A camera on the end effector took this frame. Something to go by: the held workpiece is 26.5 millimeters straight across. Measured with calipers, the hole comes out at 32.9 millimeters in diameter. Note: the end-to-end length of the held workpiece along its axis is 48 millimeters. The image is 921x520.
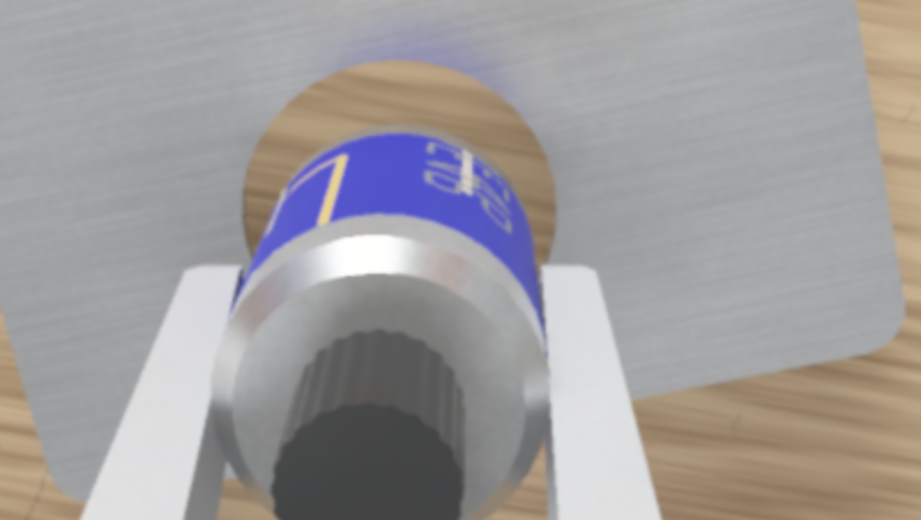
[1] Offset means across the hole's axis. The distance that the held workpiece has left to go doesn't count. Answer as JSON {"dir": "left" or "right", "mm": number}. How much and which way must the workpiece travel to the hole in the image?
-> {"dir": "left", "mm": 0.7}
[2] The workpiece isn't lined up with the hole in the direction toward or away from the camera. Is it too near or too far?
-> Too far
